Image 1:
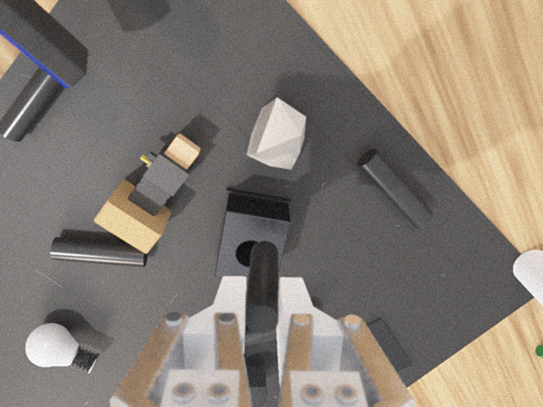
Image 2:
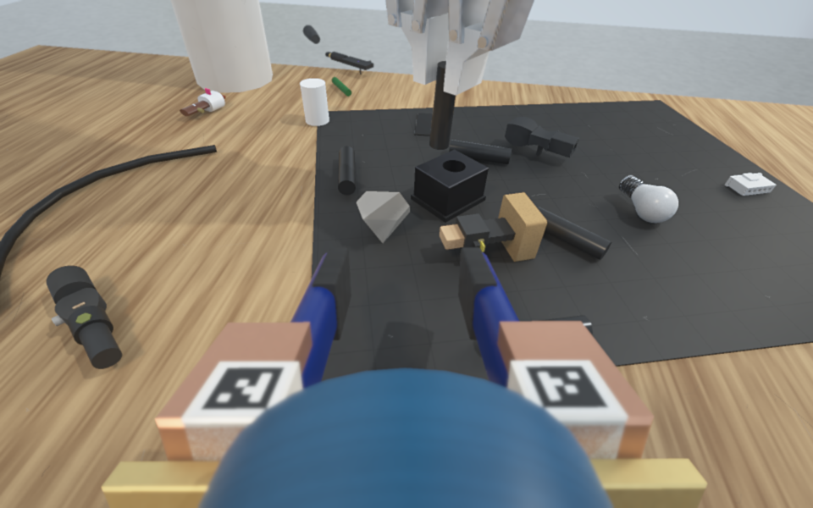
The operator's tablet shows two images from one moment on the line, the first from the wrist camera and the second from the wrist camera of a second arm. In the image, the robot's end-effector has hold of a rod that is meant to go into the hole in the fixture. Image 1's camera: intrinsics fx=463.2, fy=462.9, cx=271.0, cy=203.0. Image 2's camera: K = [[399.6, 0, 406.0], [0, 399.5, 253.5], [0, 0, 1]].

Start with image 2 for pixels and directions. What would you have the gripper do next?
Move the rod 1.0 cm right and 0.5 cm away from the camera. Then push it straight in.
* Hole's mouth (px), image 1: (250, 254)
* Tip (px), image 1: (264, 252)
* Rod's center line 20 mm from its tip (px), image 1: (263, 278)
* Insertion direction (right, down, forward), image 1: [-0.02, -0.40, 0.91]
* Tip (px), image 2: (439, 144)
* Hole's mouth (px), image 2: (454, 165)
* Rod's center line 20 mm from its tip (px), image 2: (443, 112)
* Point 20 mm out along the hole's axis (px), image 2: (457, 136)
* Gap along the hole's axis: 1.6 cm
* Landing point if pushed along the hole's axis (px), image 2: (436, 168)
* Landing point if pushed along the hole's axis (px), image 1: (264, 235)
